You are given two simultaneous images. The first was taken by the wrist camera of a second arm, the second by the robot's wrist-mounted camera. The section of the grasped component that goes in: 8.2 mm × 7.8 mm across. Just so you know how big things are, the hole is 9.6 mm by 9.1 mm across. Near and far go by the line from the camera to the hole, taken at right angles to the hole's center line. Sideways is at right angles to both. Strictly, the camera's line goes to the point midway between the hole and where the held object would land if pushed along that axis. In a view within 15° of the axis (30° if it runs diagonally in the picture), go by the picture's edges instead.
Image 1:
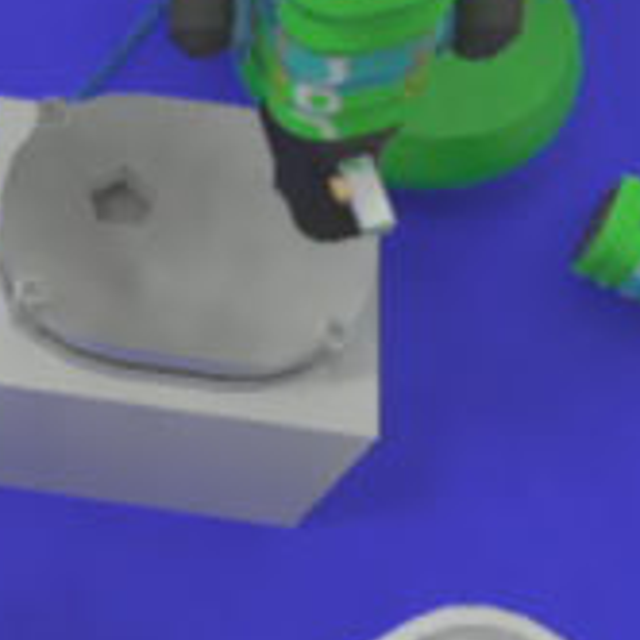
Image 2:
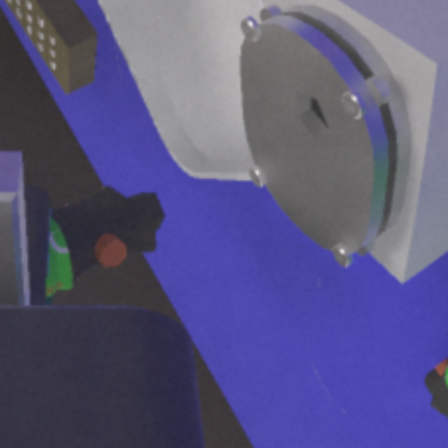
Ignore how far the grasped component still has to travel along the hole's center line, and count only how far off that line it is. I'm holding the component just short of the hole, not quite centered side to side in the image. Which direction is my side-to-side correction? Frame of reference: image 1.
Leftward.
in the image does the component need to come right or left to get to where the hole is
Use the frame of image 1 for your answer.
left
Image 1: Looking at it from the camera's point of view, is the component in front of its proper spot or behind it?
front
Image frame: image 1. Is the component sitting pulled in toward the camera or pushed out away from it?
Pulled in toward the camera, 8 mm.
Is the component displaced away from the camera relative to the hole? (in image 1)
No
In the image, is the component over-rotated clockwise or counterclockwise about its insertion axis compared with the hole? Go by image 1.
counterclockwise
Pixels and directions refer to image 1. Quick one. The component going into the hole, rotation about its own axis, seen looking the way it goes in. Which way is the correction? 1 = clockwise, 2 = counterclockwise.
1
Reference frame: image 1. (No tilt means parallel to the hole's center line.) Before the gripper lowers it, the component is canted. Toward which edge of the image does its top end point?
Left
